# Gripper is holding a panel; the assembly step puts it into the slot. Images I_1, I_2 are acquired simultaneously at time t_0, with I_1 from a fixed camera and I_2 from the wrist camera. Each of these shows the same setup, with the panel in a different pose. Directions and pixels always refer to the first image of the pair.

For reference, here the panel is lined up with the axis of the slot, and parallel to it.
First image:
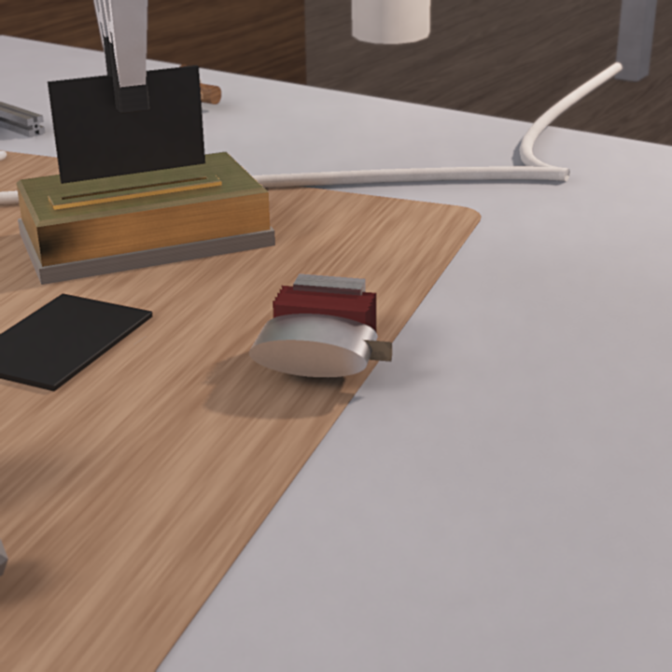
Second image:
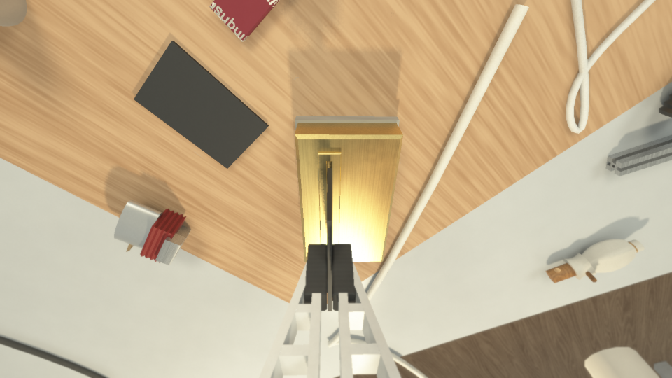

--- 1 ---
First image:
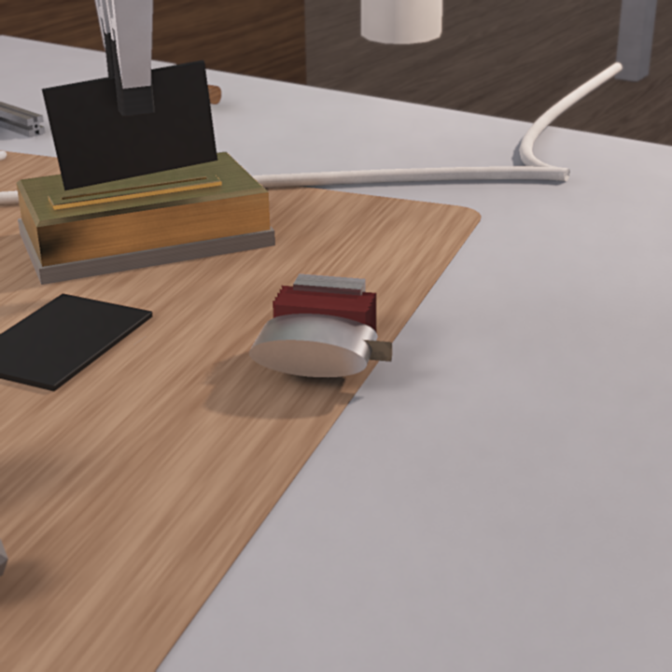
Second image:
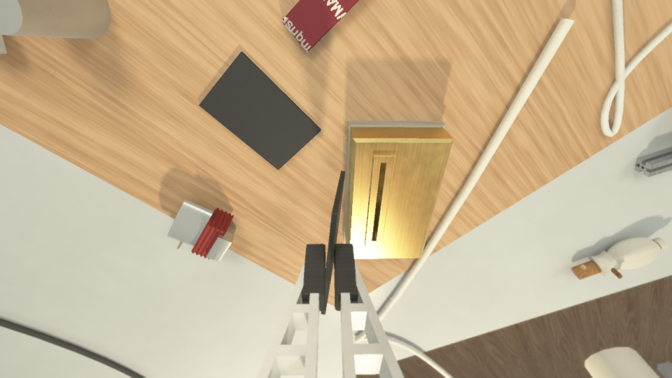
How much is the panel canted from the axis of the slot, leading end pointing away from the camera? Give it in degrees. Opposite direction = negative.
+8
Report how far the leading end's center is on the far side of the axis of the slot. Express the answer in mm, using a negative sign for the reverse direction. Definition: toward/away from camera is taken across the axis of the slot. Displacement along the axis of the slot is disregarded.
-25
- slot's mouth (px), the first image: (135, 187)
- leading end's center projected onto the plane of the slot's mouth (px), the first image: (145, 209)
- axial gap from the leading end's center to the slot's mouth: 14 mm

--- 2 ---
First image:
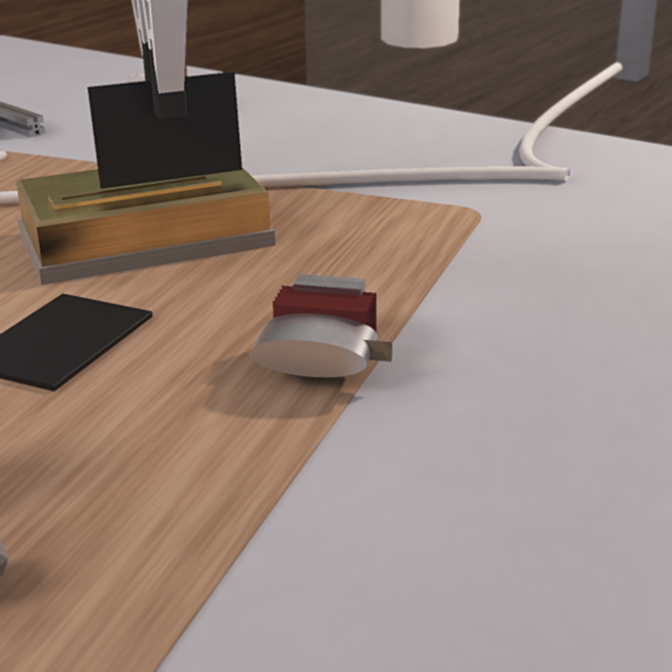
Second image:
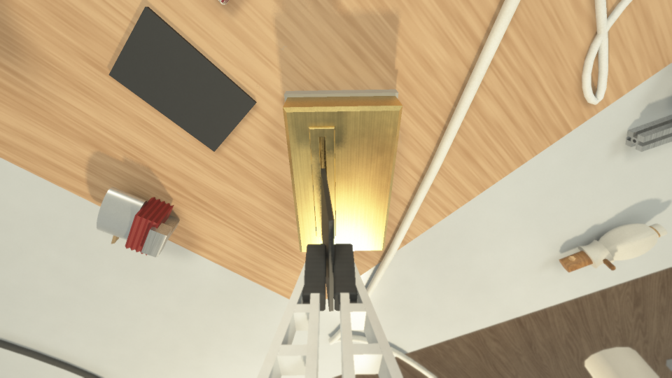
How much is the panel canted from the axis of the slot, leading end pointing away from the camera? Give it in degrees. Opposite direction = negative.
-6
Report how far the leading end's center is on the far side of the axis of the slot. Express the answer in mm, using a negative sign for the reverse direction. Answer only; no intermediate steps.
+2
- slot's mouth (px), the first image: (135, 187)
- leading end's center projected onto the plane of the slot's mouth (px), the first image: (172, 183)
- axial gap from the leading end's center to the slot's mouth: 2 mm

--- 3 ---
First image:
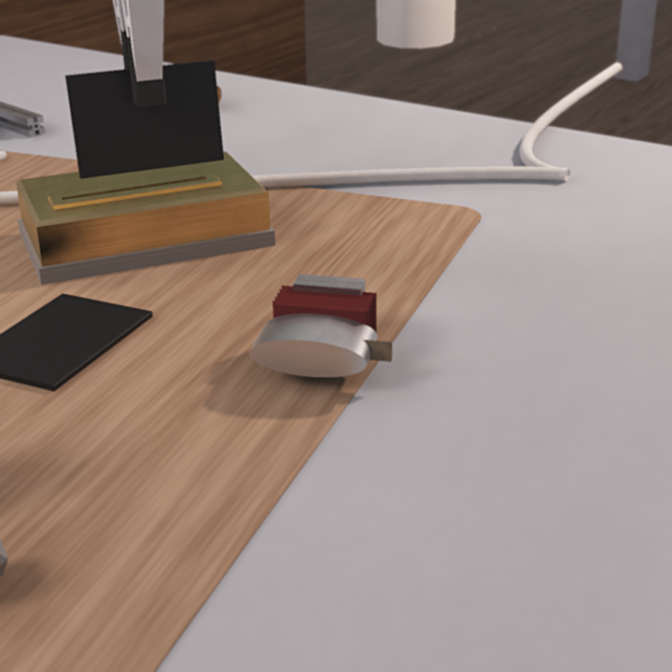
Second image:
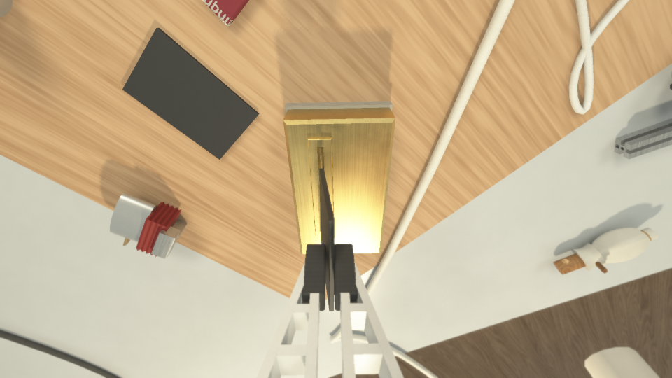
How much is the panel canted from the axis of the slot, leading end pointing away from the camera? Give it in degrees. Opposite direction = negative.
-8
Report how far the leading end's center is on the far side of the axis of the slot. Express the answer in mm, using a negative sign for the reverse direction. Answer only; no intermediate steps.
+1
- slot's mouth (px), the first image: (135, 187)
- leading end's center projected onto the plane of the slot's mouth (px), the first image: (154, 185)
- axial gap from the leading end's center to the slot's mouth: 7 mm

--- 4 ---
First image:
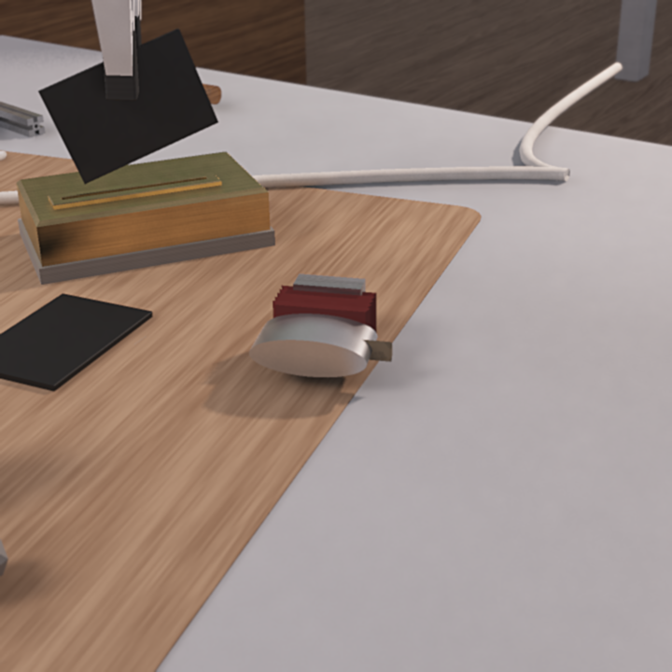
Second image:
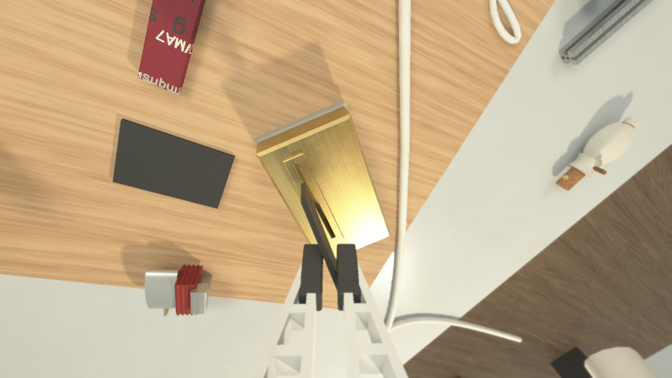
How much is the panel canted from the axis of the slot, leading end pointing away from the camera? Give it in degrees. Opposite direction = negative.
+1
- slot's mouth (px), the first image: (135, 187)
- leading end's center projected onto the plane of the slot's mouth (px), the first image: (155, 186)
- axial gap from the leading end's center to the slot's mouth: 14 mm
